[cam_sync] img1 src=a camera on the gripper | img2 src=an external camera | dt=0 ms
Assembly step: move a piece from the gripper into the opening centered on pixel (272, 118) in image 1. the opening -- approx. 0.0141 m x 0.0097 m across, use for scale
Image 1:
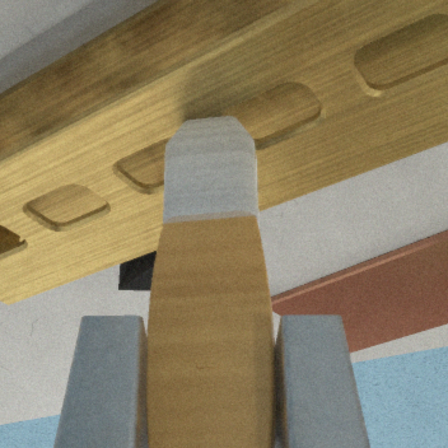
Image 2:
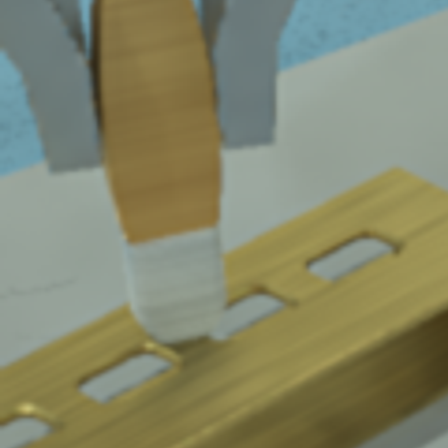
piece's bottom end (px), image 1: (211, 130)
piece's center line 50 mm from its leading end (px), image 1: (212, 440)
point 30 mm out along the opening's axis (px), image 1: (281, 288)
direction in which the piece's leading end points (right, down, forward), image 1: [-0.01, -0.90, 0.44]
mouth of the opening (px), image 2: (243, 311)
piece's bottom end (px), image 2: (182, 329)
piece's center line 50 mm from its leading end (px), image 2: (147, 43)
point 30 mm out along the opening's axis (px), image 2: (224, 143)
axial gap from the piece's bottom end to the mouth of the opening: 0.2 mm
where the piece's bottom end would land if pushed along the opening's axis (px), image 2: (182, 330)
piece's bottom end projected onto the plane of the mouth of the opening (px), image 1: (211, 130)
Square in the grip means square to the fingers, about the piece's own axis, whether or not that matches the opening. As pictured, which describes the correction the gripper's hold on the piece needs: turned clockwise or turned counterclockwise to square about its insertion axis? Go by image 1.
It needs to be turned clockwise.
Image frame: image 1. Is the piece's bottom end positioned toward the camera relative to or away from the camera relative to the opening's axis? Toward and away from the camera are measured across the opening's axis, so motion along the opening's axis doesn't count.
away
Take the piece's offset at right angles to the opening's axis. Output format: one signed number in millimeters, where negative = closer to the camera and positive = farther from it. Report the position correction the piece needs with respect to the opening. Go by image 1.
-2.2
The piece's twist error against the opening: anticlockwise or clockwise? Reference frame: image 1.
The twist error is clockwise.
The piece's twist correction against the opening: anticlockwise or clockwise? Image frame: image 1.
The twist correction is anticlockwise.
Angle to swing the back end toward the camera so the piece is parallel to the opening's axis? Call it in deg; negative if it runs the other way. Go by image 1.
1
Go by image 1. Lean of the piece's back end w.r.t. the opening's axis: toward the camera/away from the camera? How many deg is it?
away, 1 degree
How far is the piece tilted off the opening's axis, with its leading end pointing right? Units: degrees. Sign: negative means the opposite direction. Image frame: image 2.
0
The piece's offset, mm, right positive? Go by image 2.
-9.3 mm
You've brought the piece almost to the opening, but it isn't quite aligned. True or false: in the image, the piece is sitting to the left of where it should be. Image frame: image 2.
True
